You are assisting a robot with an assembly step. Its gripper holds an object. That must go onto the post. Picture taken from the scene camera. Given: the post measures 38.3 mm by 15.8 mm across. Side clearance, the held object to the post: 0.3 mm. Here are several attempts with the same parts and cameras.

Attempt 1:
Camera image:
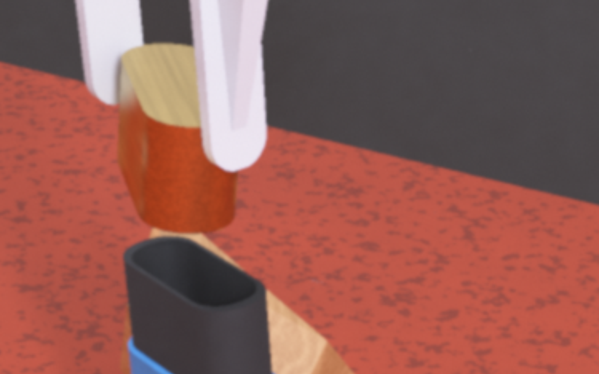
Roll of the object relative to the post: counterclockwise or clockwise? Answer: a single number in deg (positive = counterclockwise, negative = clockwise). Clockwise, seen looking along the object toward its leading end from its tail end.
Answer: -21.3
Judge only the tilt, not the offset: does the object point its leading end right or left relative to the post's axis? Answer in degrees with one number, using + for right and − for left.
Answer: -7.9
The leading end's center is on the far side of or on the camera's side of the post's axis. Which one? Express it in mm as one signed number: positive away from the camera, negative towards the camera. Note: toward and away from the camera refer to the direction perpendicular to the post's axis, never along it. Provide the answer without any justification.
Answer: -1.2
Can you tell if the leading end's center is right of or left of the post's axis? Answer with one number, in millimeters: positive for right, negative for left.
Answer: -2.1

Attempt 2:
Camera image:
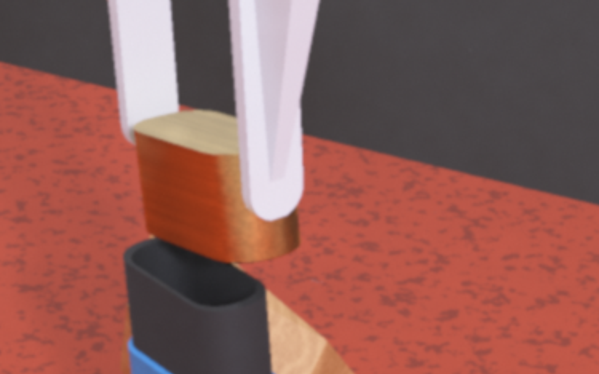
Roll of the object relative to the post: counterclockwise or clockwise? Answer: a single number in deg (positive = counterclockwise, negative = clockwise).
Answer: 0.0
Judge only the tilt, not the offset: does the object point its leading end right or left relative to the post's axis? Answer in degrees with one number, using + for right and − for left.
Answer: 1.3
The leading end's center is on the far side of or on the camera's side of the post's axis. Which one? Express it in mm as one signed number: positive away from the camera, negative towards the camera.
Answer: 4.4
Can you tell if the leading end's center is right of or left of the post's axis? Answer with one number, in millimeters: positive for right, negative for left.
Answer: 6.3

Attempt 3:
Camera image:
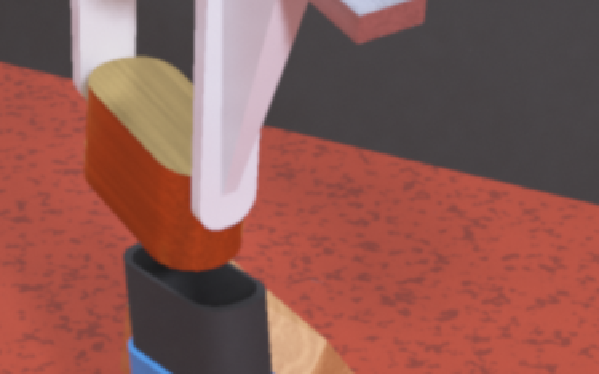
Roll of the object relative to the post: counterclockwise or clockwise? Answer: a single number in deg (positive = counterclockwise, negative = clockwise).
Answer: -1.8
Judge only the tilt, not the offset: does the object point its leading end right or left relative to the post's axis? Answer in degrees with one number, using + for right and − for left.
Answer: -8.4
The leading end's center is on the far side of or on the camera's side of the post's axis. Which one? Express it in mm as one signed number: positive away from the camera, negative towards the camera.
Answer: -5.8
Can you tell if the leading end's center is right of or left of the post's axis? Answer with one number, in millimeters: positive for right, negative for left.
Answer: -5.0

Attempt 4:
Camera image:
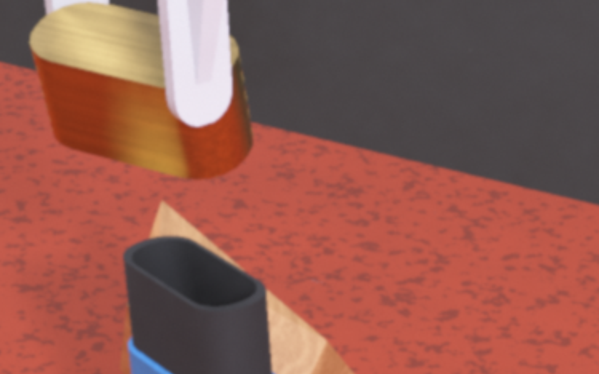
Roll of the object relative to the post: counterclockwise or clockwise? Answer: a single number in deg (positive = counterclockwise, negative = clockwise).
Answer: 26.9
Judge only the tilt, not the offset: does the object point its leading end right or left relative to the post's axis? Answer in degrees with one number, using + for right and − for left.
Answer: 4.8
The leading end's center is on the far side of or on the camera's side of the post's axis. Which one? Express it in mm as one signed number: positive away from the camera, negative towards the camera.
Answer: -2.3
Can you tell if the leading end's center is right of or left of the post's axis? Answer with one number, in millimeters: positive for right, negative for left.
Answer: -5.3

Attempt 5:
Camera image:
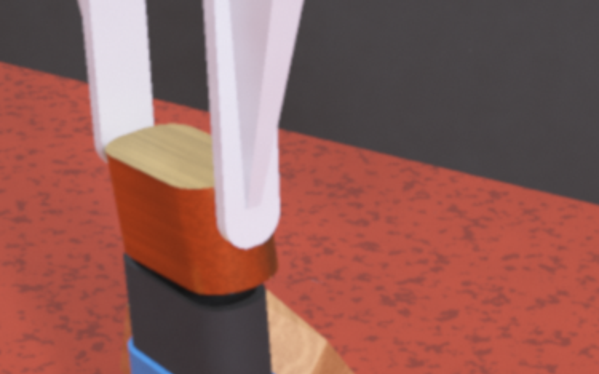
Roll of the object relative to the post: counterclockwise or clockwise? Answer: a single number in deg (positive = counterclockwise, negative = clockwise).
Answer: -1.6
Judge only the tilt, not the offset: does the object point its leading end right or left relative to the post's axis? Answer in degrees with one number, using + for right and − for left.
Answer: 4.4
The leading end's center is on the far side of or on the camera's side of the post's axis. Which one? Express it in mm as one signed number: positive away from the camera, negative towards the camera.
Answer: -5.2
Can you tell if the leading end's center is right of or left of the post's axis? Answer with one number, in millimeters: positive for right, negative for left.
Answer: 1.6

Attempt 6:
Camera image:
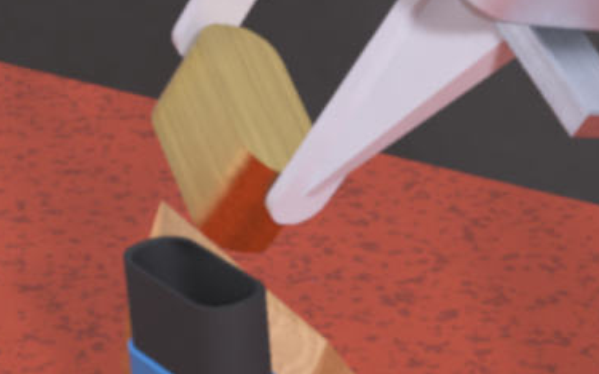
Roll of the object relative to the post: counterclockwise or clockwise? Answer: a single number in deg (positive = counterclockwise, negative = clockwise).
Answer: -9.4
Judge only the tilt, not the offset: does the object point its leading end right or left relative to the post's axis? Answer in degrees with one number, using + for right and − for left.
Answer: -29.6
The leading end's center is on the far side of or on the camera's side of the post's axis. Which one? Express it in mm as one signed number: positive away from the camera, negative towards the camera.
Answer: 3.4
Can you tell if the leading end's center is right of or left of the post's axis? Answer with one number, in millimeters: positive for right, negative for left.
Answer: 5.3

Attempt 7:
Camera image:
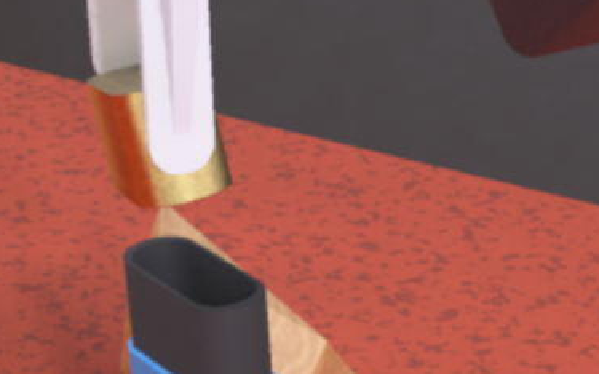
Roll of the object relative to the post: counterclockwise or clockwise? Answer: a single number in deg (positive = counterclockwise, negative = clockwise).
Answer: -17.5
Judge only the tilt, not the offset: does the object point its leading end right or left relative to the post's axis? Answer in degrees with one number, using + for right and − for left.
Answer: 8.2
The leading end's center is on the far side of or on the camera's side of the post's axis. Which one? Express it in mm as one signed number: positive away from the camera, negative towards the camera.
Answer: -4.1
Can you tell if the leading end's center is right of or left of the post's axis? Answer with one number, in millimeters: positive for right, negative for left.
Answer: -2.6

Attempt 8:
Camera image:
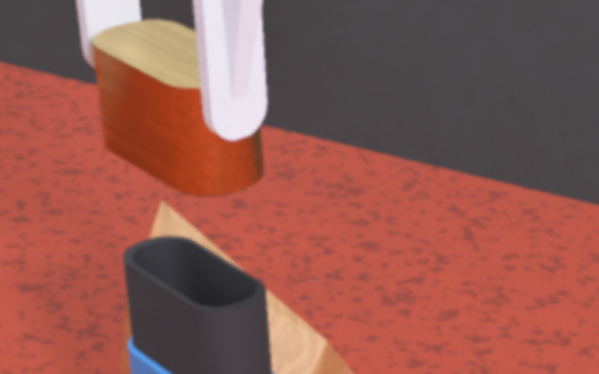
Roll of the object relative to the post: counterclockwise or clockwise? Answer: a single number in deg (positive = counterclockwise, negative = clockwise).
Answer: 0.0
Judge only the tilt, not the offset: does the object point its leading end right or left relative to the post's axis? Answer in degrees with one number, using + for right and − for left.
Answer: 0.0
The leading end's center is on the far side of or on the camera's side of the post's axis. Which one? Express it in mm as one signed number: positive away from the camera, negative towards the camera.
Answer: 0.0
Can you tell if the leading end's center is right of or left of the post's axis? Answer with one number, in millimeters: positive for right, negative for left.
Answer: 0.0
